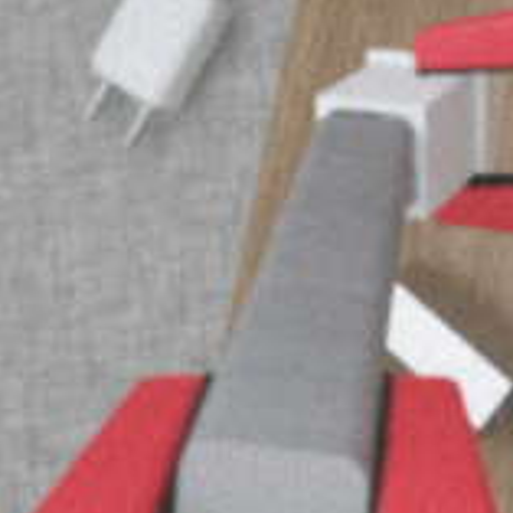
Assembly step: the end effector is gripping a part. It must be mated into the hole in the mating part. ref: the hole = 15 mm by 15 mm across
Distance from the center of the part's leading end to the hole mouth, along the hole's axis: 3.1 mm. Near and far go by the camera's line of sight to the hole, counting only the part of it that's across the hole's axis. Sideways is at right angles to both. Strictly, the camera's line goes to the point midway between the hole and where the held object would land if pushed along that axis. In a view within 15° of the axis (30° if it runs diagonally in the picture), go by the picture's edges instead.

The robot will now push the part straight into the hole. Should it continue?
No. Tilt the part's tail end 11.4° toward the top of the picture and 17.6° to the far side, pivoting on its tip. Twist it 8.7° counterclockwise, as seen from its tail end. Then guide it straight in.
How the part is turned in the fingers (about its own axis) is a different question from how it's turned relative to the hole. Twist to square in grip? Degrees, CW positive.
-8.7°
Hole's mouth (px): (371, 157)
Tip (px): (362, 164)
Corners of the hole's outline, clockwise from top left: (324, 105), (415, 114), (418, 210), (328, 198)
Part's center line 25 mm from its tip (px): (347, 222)
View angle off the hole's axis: 31.5°
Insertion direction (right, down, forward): [0.37, -0.25, 0.89]
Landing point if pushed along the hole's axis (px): (371, 157)
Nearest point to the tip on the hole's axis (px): (362, 164)
